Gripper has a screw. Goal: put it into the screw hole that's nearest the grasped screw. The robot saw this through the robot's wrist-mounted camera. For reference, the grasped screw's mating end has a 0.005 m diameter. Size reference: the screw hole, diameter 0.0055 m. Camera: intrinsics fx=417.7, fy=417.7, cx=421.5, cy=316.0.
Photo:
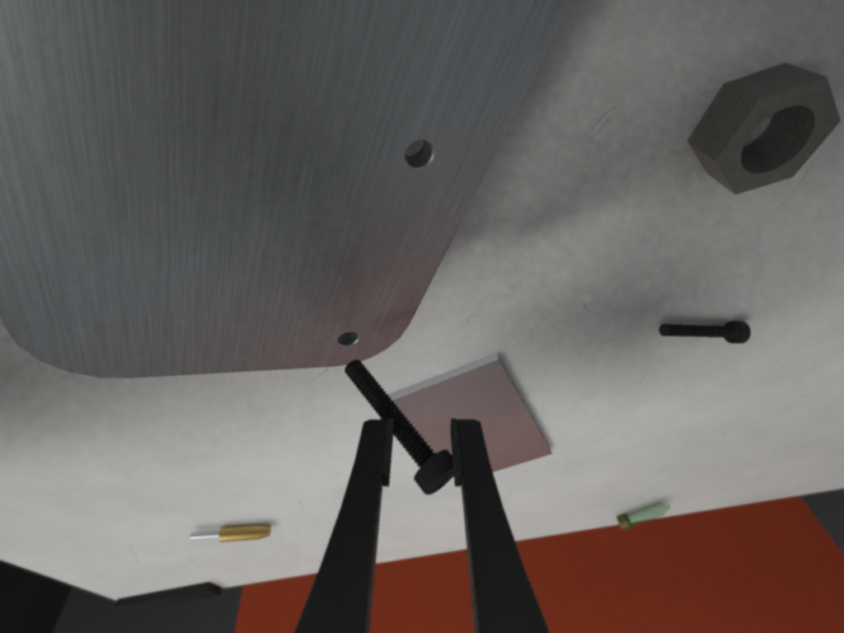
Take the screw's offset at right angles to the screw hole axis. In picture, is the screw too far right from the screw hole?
No

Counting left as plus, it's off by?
1 mm

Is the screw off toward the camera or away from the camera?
toward the camera

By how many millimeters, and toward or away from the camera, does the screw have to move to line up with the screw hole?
2 mm away from the camera.

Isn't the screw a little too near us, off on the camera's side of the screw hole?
Yes

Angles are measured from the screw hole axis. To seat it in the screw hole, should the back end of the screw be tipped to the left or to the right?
left
